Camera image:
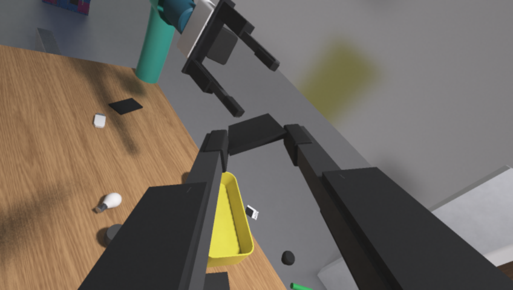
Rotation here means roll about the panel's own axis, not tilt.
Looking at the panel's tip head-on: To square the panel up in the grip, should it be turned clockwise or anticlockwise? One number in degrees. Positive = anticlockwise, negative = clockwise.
13
